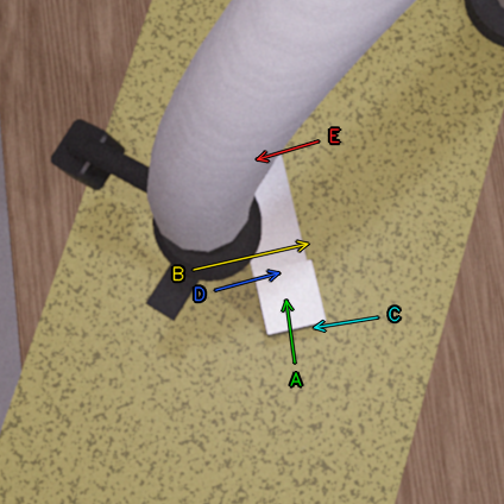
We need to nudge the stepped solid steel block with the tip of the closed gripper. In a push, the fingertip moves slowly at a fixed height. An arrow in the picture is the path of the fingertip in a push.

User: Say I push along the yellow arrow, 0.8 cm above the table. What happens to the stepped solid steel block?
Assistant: It slides, and turns clockwise by about 50° (seen from above).
